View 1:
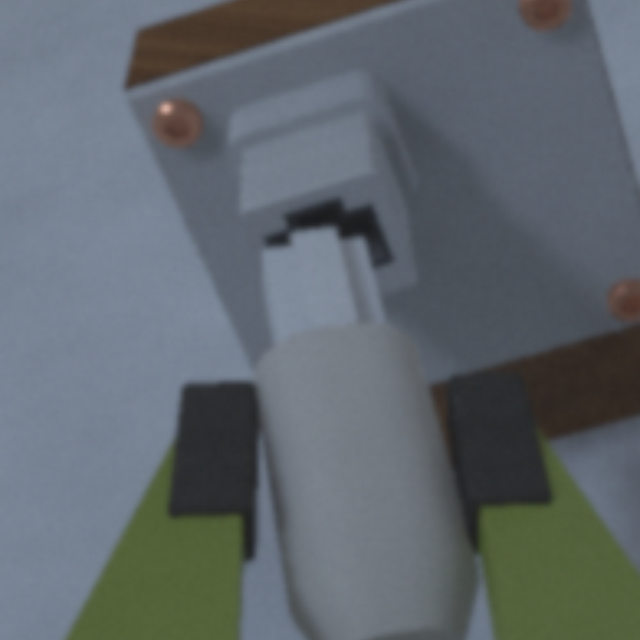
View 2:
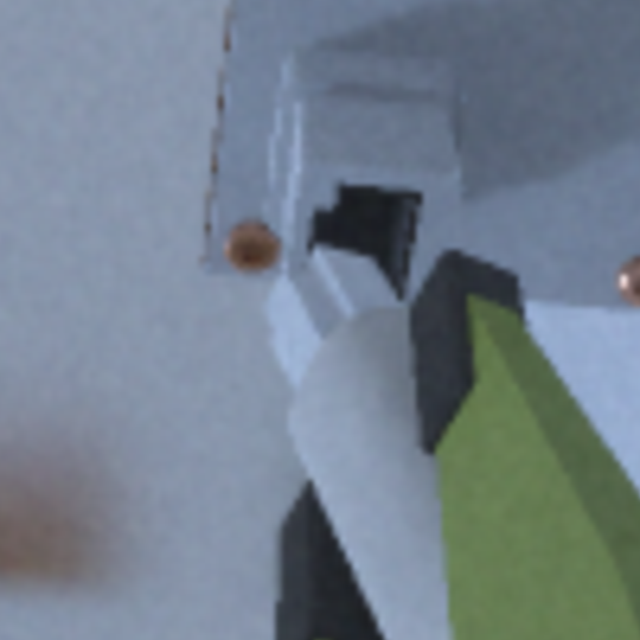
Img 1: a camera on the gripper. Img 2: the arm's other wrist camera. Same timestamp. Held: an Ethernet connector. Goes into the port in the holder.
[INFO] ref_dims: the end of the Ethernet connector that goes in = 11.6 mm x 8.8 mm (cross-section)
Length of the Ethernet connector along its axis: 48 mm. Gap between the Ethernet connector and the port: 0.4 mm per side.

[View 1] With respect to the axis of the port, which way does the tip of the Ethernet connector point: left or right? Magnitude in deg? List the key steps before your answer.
Tip at [312, 261]
30 mm back along its center line: [361, 486]
If it were straight, that would be at [319, 437]
The difference has a component of 40.3 px right
At about 10.35 px/mm, that's 40.3 / 10.35 = 3.9 mm
Its back end leans asin(3.9 / 30) = 7° that way, so its tip points left
Final answer: left, 7°

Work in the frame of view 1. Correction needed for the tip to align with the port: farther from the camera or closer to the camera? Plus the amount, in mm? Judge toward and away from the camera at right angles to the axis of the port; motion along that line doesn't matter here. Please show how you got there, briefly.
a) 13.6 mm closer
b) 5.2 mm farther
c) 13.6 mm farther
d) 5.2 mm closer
View 1: tip at [312, 261], port at [329, 249]
View 2: tip at [320, 298], port at [371, 243]
Let g be the gap along the axis, d the offset away from view 1's camera, and s the offset to the right in view 1
s ≈ -2.1 mm
In view 1 it looks 1.3 mm out along the axis: 0.55 g + 0.84 d + 0.01 s = 1.3
In view 2 it looks -5.6 mm across the axis (right is positive): 0.88 d + 0.48 s = -5.6
Solving: g = 10.4 mm, d = -5.2 mm
Final answer: b

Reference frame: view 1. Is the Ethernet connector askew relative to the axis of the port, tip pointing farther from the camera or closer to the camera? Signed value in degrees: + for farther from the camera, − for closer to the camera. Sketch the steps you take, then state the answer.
Tip at [312, 261]
30 mm back along its center line: [361, 486]
If it were straight, that would be at [319, 437]
The difference has a component of 60.1 px farther from the camera
At about 7.97 px/mm, that's 60.1 / 7.97 = 7.5 mm
Its back end leans asin(7.5 / 30) = 14° that way, so its tip points closer to the camera
Final answer: -14

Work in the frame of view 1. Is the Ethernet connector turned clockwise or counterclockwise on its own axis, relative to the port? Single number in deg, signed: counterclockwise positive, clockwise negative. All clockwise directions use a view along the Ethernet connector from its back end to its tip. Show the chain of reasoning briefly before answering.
Across its tip, its midline runs from [262, 267] to [362, 255]
Matched to the port, that would run from [265, 277] to [360, 245]
So it's rolled about 18° clockwise
Final answer: -18
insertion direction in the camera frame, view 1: [-0.04, -0.45, 0.89]
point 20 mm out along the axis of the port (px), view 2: [380, 357]
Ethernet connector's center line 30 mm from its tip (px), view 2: [425, 487]
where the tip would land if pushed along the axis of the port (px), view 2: [318, 242]
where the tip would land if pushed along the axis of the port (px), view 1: [310, 213]
